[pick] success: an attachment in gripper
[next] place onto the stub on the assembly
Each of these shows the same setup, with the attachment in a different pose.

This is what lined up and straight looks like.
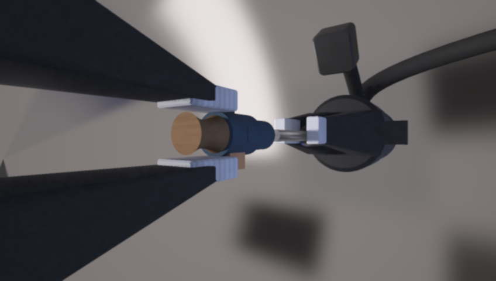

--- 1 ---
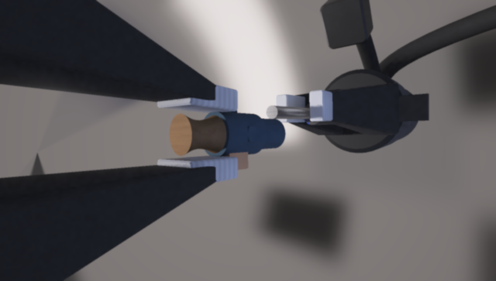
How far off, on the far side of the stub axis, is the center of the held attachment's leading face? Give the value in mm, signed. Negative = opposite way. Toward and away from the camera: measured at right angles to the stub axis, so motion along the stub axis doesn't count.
-1.7

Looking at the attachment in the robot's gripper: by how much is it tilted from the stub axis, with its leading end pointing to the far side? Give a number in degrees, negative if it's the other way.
-7

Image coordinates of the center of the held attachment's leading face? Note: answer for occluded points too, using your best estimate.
(274, 133)

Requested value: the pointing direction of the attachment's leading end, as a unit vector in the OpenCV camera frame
[0.71, -0.03, 0.71]

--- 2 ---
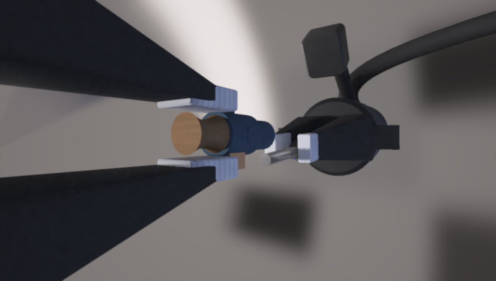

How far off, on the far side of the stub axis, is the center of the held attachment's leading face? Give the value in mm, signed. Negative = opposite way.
-2.8

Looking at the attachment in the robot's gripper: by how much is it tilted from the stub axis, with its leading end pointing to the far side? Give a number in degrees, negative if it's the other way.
-1

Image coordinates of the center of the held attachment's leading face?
(262, 135)

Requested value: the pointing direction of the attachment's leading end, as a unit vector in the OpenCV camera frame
[0.56, -0.01, 0.83]

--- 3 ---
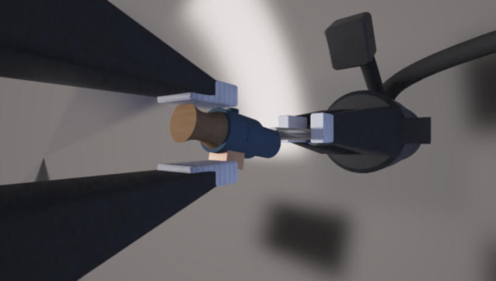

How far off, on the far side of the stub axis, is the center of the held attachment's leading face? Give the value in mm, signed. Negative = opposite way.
-0.1

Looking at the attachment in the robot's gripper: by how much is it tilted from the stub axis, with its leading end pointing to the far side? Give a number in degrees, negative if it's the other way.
-2

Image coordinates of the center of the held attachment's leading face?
(269, 143)

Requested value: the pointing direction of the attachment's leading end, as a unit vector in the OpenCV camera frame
[0.64, 0.16, 0.75]

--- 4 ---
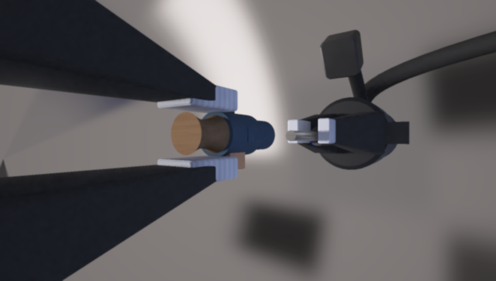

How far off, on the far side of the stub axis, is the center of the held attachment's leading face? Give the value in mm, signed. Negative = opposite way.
0.0

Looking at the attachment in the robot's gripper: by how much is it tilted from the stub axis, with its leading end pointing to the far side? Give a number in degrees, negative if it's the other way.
0

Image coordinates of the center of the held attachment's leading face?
(262, 135)

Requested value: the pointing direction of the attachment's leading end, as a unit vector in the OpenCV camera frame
[0.56, -0.01, 0.83]

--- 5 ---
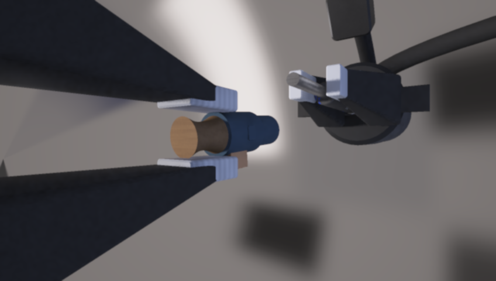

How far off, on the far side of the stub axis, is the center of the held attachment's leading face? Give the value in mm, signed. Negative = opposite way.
5.4

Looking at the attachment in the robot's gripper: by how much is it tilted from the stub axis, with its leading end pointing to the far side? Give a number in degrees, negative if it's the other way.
-3

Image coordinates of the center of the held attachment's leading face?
(267, 129)

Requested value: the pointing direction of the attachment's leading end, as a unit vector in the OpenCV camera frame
[0.62, -0.09, 0.78]
